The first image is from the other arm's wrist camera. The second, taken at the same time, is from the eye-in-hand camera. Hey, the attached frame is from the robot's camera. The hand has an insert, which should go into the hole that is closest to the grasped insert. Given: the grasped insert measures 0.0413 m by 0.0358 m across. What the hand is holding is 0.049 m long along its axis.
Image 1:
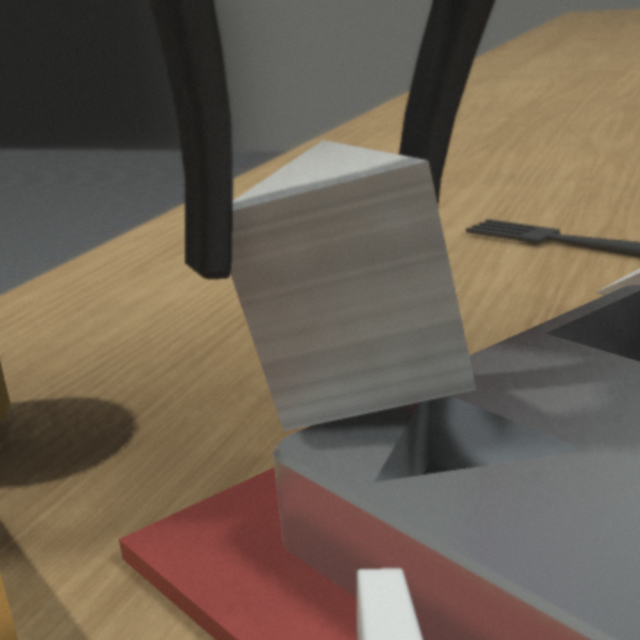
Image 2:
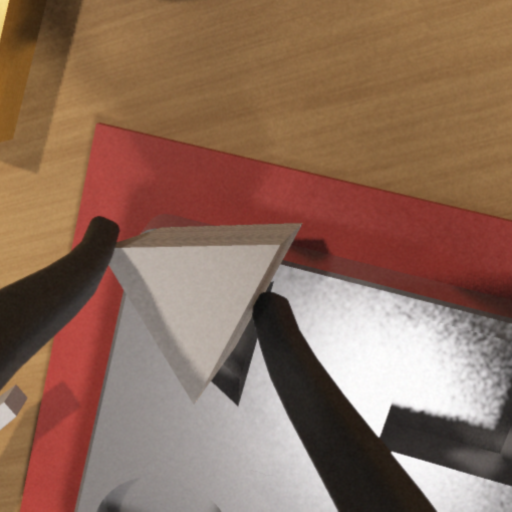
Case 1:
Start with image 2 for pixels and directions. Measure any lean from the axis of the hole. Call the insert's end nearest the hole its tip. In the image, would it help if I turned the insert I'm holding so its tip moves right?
No

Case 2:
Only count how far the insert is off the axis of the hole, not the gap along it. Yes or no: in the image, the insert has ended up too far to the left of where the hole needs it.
No

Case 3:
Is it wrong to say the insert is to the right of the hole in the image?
No

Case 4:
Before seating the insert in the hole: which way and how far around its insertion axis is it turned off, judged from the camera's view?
clockwise 12°

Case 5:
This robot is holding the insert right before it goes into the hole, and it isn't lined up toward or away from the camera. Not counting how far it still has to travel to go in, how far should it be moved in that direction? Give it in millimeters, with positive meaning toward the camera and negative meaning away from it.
-24.1 mm

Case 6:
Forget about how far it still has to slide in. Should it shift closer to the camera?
No

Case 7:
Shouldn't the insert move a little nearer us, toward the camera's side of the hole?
No

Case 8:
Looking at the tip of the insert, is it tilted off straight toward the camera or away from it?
Away
